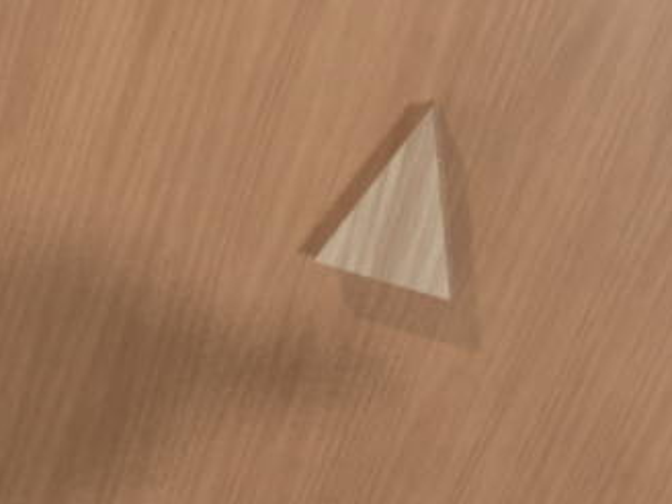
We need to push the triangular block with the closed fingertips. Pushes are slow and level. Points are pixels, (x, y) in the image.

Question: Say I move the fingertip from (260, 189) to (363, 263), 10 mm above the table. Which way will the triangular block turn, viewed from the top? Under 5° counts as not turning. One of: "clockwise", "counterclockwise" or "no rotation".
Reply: counterclockwise

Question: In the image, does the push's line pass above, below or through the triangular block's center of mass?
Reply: Below it
